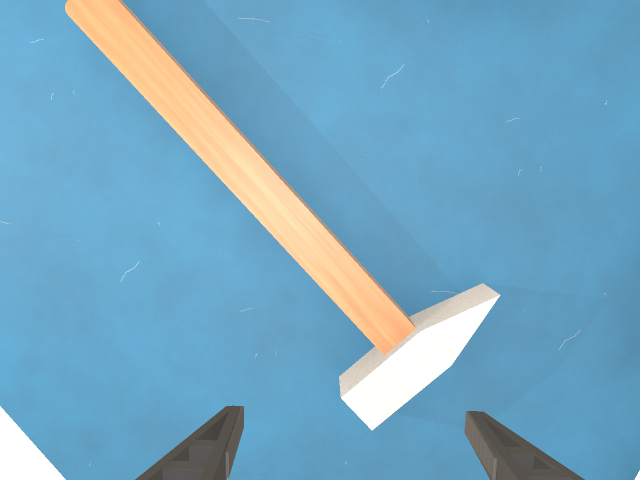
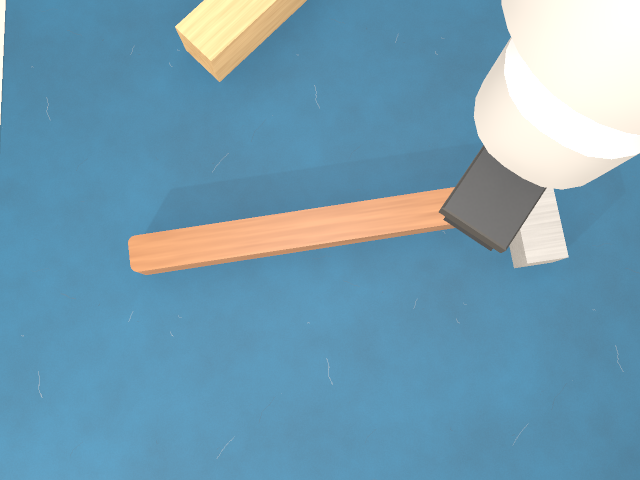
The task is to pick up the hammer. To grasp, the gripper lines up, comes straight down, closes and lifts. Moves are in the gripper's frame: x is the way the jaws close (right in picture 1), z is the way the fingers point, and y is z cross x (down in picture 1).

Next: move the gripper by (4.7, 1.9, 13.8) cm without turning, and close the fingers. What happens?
A finger hits the hammer on the way in.
